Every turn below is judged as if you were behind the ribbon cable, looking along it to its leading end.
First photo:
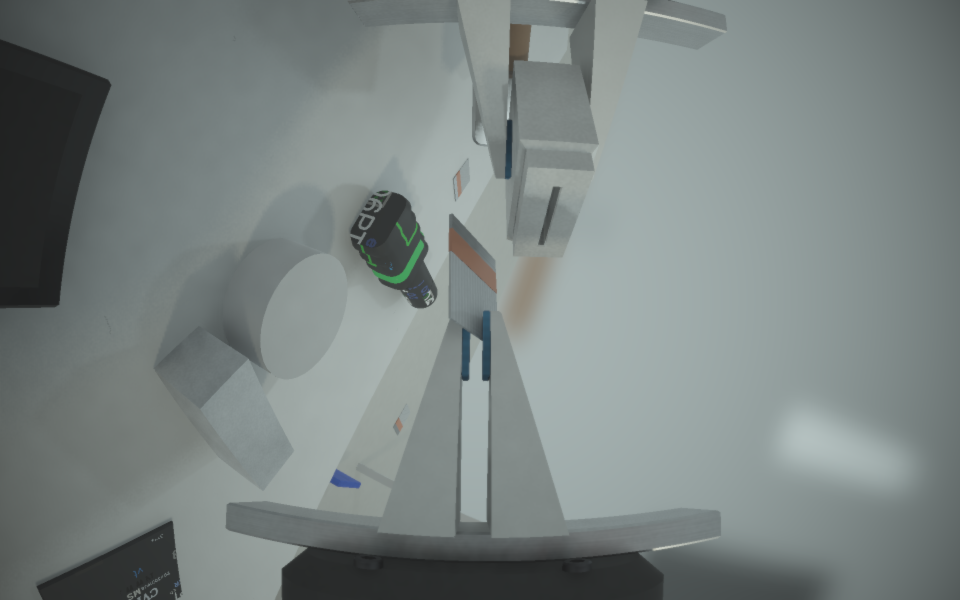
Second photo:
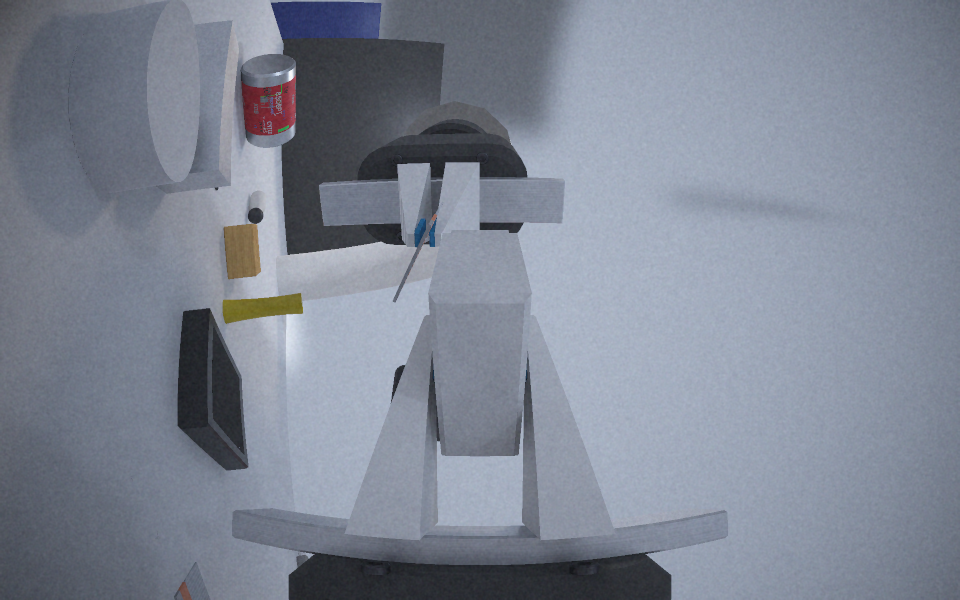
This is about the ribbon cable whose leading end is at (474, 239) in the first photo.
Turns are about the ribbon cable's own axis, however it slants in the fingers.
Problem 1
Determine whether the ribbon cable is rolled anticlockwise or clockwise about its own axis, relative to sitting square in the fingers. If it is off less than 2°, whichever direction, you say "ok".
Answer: Anticlockwise
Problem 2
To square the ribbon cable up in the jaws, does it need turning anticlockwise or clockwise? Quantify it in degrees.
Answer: Clockwise, 27°
